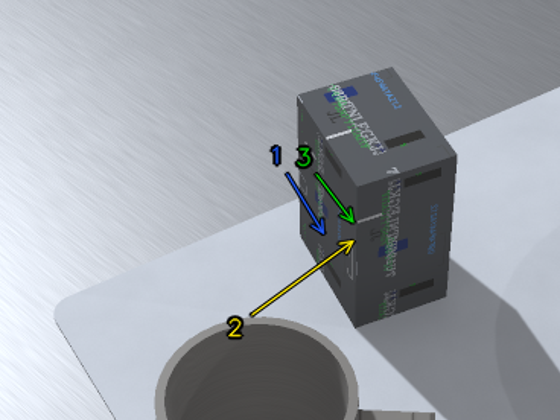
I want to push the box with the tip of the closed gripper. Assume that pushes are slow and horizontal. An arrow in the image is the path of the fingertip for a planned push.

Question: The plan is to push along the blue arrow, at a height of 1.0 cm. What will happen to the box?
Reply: It slides, and turns counterclockwise by about 20° (seen from above).
